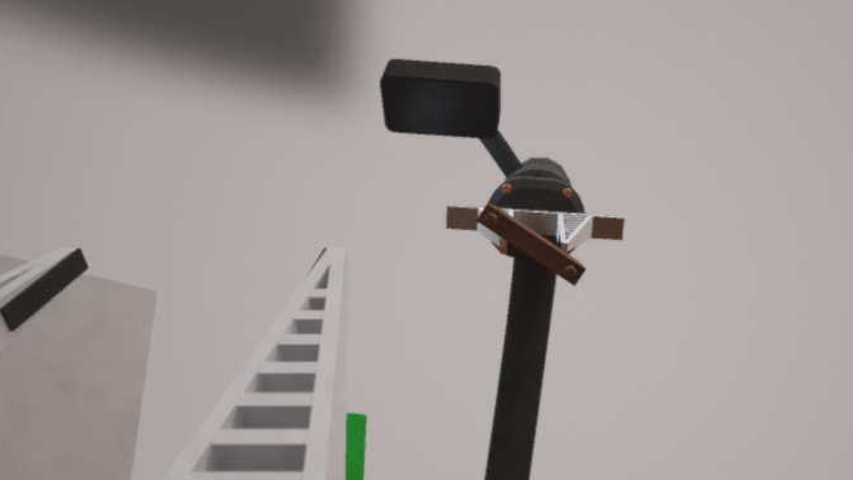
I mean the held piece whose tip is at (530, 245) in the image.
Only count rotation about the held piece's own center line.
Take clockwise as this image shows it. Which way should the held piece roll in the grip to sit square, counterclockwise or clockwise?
counterclockwise
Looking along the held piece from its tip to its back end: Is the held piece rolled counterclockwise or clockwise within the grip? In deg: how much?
clockwise, 30°
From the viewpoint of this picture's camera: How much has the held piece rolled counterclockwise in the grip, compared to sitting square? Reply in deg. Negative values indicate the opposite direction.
-30
